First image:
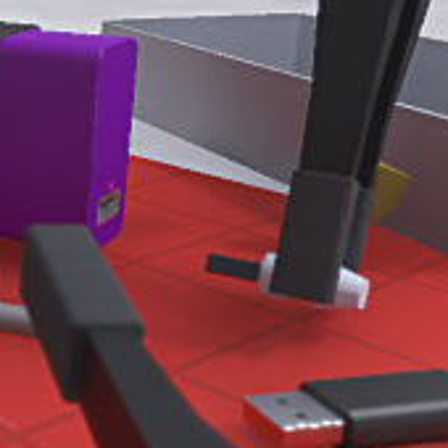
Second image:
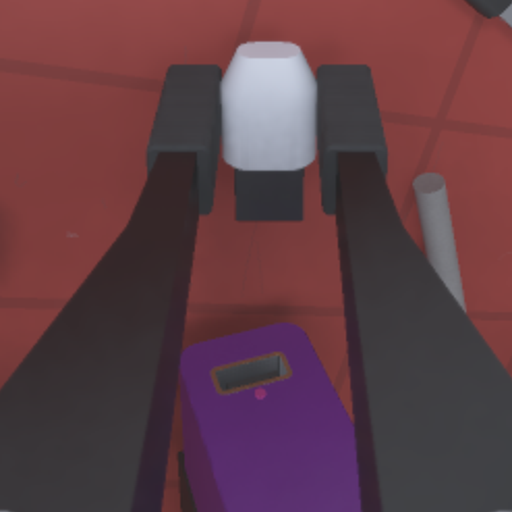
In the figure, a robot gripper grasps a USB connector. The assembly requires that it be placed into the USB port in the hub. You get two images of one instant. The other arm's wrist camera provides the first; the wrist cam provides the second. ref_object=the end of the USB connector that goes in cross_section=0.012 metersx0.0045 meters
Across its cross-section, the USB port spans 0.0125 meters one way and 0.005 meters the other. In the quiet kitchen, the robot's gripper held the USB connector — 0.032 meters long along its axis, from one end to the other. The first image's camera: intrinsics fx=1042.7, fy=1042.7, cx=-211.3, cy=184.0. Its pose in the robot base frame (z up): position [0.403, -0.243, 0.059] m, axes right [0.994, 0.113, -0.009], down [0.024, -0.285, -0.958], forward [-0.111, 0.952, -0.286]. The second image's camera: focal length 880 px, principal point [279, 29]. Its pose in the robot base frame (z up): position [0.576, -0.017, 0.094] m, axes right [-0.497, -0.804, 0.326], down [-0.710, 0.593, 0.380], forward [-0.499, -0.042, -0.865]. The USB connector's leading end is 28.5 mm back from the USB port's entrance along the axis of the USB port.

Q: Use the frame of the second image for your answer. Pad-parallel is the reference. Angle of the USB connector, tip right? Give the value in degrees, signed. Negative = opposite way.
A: 0.0
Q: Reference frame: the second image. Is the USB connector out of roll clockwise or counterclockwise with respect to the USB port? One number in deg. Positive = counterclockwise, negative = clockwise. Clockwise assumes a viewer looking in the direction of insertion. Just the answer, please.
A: -19.0
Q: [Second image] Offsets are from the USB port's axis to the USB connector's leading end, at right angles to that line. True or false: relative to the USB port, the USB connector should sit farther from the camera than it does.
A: False
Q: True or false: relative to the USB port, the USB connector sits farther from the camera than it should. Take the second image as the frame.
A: True
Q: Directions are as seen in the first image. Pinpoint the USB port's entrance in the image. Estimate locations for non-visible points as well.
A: [108, 206]
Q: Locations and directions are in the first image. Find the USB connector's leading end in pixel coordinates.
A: [212, 263]
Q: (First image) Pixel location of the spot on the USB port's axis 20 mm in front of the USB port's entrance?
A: [187, 221]
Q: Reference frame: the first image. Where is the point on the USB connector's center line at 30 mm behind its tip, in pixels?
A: [352, 292]
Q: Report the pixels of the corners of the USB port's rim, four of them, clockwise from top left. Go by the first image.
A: [99, 203], [118, 191], [116, 210], [97, 222]
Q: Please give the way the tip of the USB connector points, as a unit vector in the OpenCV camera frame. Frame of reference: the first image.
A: [-0.79, -0.17, 0.60]
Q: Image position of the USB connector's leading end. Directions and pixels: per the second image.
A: [269, 214]
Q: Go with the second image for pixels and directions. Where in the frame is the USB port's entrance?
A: [251, 372]
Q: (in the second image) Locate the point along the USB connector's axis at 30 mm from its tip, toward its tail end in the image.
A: [268, 61]
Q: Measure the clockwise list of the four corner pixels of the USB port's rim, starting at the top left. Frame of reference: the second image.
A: [214, 371], [279, 354], [288, 374], [221, 391]
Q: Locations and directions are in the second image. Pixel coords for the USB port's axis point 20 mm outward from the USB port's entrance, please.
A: [249, 284]
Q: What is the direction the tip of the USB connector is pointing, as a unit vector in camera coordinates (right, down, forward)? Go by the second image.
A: [0.00, 0.92, 0.40]
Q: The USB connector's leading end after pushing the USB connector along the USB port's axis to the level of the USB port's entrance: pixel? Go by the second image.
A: [270, 338]
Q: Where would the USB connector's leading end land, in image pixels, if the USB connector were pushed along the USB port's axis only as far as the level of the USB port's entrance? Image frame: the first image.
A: [97, 238]
